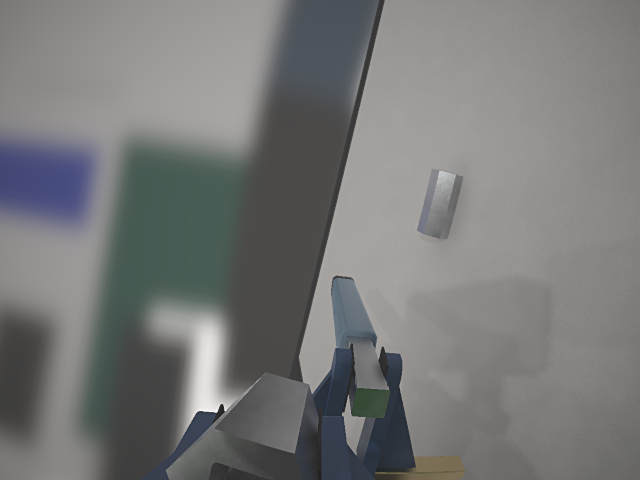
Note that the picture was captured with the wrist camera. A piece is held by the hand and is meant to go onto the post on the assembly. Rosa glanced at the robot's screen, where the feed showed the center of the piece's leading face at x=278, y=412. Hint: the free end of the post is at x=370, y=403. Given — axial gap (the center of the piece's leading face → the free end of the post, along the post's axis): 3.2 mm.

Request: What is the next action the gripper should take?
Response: Tilt the piece's rear end 16.0° away from the viewer, pivoting on its leading end. Turn it 7.8° anticlockwise, as seen from its rear end. Move the piece 25.1 mm to the right and 0.6 mm toward the viewer. Then guide it straight on.
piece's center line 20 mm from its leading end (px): x=266, y=438
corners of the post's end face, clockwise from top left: x=356, y=387, x=390, y=390, x=384, y=418, x=350, y=416
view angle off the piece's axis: 18.8°
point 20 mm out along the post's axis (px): x=381, y=447
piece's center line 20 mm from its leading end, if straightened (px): x=268, y=459
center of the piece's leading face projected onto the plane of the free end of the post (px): x=279, y=406
